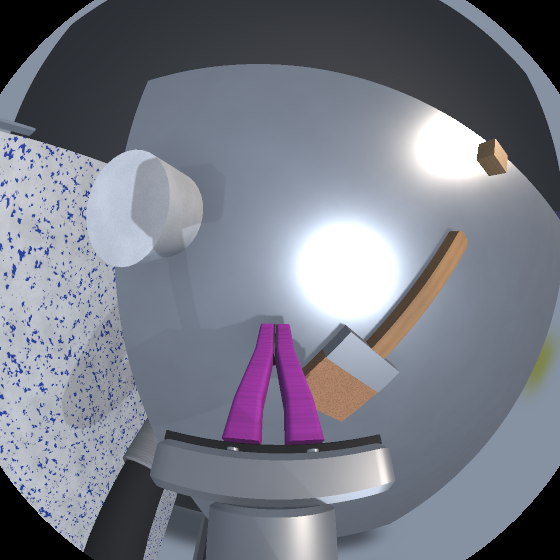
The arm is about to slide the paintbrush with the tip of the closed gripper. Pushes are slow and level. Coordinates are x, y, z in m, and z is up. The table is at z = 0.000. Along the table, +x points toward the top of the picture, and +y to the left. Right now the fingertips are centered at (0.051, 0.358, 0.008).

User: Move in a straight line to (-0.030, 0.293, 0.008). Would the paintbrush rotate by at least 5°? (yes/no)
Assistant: yes

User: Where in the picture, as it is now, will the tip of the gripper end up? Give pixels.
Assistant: (347, 407)
